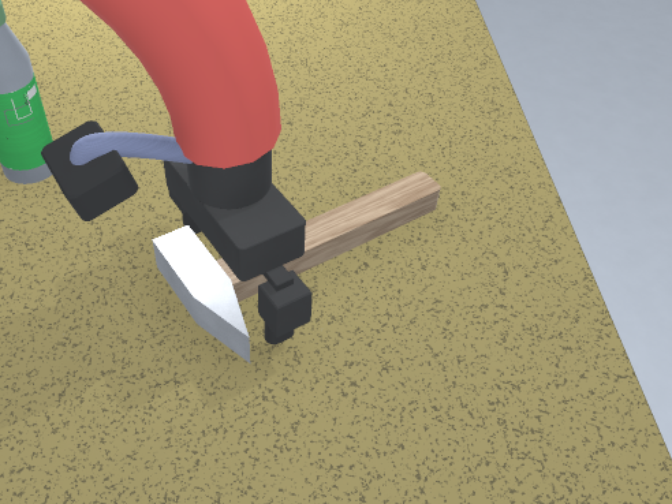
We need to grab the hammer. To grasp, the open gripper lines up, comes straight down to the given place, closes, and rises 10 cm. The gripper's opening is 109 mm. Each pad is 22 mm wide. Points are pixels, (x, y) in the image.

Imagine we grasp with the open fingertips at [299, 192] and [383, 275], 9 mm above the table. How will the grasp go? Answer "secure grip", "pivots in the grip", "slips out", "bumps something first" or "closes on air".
pivots in the grip
